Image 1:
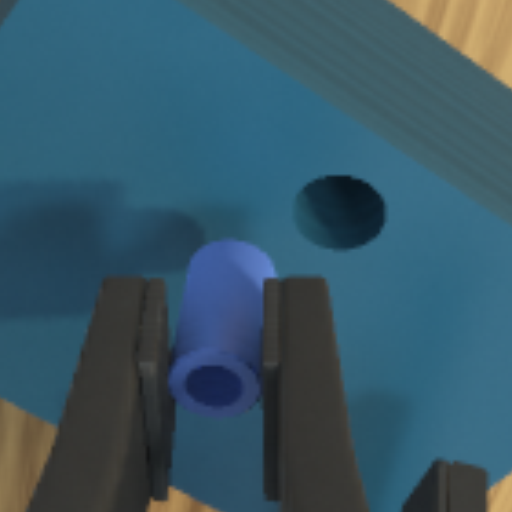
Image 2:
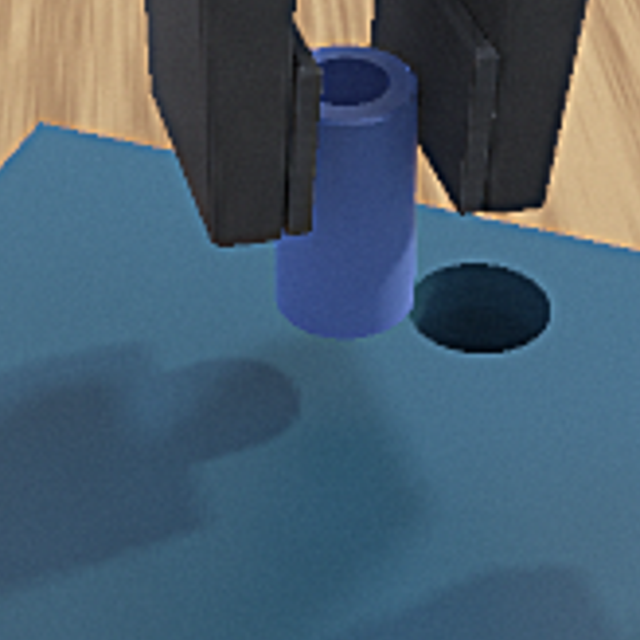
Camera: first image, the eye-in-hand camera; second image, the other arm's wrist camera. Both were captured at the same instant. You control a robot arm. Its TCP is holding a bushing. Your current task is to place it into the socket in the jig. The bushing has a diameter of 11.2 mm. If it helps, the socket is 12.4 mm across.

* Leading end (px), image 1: x=231, y=274
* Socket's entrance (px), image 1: x=339, y=213
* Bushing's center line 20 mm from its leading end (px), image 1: x=214, y=385
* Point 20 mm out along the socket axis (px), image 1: x=333, y=316
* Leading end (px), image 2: x=344, y=294
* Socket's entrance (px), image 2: x=478, y=307
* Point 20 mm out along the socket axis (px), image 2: x=487, y=109
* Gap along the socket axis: 7.7 mm
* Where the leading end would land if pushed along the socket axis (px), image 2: x=344, y=369
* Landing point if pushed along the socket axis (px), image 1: x=237, y=236
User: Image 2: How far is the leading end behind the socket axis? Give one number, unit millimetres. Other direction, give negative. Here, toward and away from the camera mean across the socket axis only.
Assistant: -8.7
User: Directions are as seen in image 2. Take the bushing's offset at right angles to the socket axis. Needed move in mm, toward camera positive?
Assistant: -8.7 mm
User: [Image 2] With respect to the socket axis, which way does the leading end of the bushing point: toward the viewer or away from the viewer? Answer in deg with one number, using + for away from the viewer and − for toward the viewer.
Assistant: 0
